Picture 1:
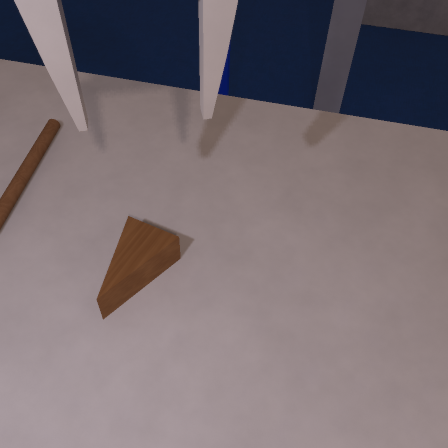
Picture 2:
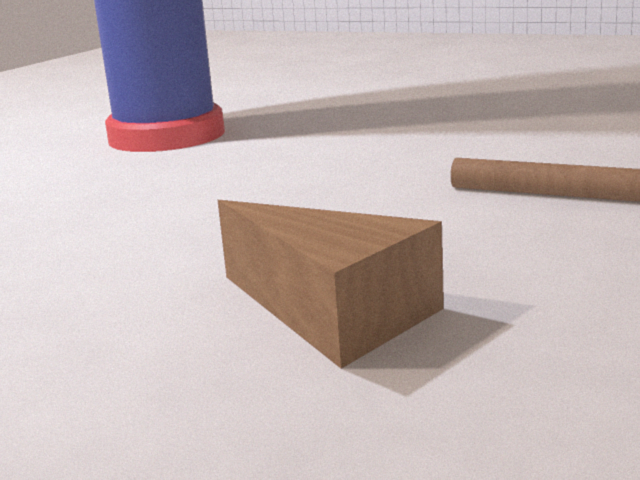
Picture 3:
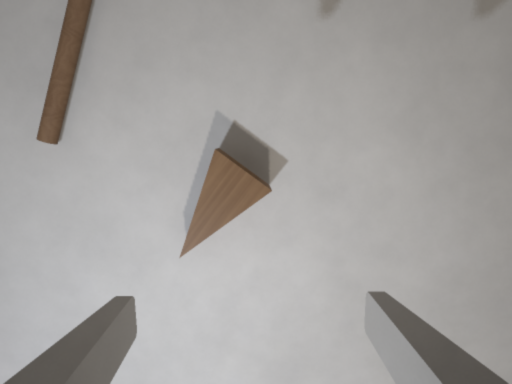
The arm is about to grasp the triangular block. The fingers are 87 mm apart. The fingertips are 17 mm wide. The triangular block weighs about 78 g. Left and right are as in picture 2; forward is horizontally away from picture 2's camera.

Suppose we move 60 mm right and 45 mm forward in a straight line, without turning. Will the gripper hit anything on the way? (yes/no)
no
